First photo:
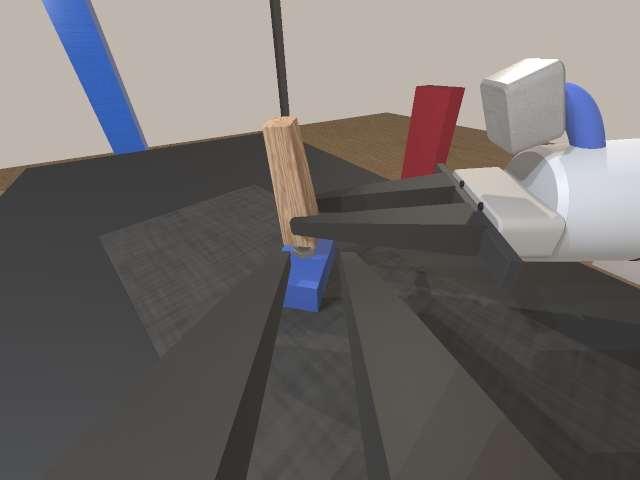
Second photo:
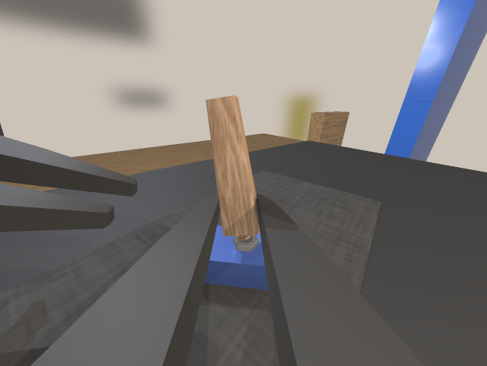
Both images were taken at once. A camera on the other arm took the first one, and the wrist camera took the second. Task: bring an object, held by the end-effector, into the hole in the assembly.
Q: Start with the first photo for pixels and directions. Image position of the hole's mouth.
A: [304, 246]
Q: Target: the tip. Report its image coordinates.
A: [305, 244]
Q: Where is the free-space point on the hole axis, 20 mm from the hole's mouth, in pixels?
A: [302, 225]
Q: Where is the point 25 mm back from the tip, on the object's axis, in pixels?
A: [300, 220]
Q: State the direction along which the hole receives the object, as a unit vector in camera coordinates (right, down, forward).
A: [0.02, 0.81, 0.58]
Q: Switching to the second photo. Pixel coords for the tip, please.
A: [244, 236]
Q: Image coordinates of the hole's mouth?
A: [245, 238]
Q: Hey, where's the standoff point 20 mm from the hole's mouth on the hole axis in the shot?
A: [246, 216]
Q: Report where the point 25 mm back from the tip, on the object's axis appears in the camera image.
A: [240, 207]
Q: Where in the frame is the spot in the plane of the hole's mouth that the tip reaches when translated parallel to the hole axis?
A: [244, 239]
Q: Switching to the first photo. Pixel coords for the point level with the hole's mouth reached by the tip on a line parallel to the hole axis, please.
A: [305, 247]
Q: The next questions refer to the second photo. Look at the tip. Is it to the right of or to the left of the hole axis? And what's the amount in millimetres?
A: 1 mm left
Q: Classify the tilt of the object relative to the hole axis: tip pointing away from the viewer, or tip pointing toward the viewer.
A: toward
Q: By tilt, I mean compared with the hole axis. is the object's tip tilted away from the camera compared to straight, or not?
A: no
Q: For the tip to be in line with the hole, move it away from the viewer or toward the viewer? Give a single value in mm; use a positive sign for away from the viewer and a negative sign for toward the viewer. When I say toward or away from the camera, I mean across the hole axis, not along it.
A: 1
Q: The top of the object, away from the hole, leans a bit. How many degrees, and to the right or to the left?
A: 9° to the left
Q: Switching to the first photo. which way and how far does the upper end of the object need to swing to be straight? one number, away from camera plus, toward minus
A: +7°
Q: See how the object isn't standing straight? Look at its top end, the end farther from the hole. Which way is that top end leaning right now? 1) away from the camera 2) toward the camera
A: 2
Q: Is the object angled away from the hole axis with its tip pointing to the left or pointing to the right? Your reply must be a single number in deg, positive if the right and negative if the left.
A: 6
